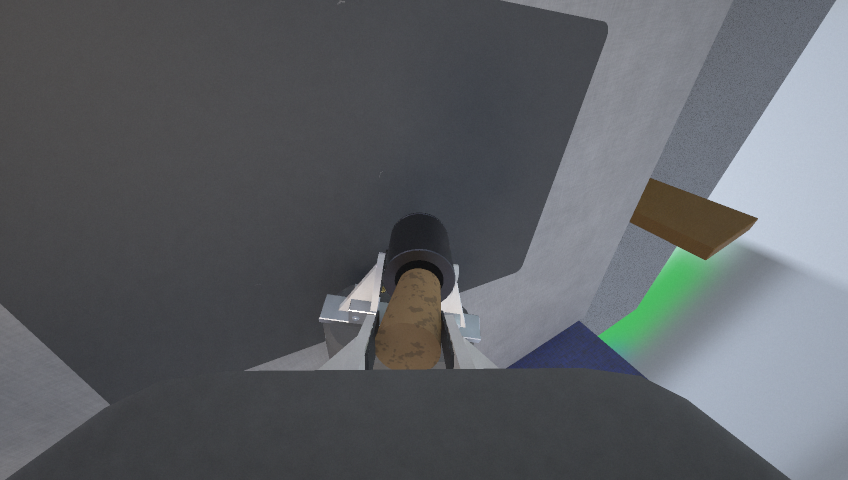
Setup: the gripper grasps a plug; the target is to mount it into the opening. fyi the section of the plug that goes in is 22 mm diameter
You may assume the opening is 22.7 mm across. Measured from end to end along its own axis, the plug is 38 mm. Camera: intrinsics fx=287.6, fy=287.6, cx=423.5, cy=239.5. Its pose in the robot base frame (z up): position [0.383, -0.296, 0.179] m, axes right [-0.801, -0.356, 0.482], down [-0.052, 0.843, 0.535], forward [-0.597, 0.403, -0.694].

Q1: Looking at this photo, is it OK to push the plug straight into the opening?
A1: No. Swing the plug's back end 6° right and 3° farther from the camera, pivoting on its tip. Move the plug 2.4 mm closer to the camera. Then slide it straight in.
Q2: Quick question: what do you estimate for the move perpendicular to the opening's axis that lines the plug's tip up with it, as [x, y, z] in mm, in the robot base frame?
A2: [0.8, -2.2, -0.4]
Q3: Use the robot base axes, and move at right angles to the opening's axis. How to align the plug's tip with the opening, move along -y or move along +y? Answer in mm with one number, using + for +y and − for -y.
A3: -2.2
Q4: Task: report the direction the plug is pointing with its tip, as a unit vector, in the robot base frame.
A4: [-0.59, -0.03, -0.80]
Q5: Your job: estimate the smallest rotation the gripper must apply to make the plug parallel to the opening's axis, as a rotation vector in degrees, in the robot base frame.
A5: [-1, -7, 1]
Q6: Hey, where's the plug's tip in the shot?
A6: (419, 286)
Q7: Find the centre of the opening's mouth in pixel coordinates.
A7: (419, 280)
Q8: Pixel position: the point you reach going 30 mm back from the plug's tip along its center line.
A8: (410, 333)
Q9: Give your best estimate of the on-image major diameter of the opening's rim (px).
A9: 49 px
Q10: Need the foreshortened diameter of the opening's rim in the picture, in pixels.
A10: 40 px
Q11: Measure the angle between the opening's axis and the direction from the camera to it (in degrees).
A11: 36°
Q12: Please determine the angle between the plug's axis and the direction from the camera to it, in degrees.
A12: 35°
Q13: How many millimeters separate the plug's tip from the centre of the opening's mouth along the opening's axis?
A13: 1.4 mm
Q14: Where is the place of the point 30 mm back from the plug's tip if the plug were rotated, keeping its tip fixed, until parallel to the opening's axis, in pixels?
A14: (419, 336)
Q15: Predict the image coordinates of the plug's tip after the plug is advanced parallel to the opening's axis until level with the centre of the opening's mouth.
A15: (419, 284)
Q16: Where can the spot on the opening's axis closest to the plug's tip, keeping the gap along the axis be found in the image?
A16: (419, 282)
